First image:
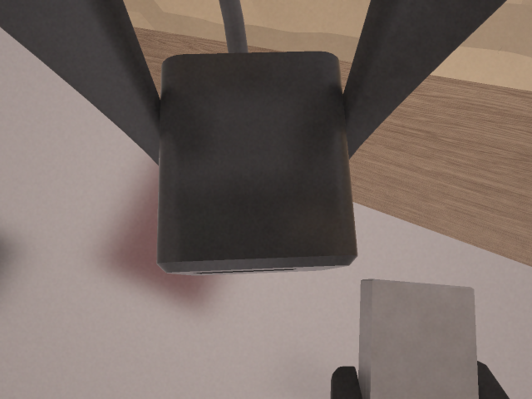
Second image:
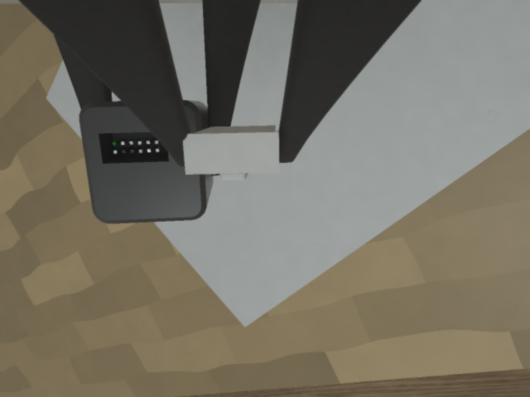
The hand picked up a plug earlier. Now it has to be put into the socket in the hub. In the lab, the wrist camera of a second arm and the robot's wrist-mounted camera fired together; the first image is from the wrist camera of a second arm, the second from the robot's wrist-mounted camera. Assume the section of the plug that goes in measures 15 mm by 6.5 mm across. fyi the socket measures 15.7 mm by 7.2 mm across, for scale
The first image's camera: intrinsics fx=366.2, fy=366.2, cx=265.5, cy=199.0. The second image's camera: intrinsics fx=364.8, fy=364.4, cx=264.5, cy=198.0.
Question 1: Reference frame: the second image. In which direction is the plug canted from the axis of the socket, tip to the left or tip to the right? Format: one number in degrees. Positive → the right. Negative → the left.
+7

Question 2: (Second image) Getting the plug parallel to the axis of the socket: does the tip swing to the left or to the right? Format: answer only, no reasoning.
left

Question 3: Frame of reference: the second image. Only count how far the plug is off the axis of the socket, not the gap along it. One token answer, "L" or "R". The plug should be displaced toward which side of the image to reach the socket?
L

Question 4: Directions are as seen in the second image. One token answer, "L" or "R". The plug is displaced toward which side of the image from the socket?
R

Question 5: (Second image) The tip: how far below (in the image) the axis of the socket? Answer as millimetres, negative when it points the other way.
-1.9

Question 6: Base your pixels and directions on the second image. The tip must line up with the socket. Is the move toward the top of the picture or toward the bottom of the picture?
down
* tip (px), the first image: [414, 282]
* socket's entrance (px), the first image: [246, 271]
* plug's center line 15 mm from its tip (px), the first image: [414, 387]
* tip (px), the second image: [244, 140]
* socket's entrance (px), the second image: [134, 147]
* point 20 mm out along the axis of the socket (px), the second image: [105, 160]
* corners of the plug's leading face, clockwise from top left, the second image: [211, 126], [275, 125], [276, 153], [213, 154]
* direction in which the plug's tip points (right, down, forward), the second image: [0.04, -0.25, 0.97]
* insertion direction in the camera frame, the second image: [-0.08, -0.25, 0.96]
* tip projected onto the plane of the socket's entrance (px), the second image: [243, 138]
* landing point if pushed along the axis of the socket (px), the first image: [411, 264]
